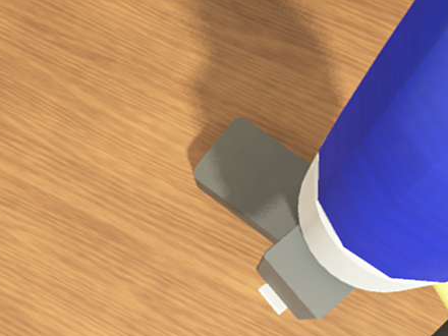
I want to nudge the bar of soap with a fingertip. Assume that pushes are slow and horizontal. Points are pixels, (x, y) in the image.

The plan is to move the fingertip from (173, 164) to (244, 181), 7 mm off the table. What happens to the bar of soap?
It slides along with almost no turn.
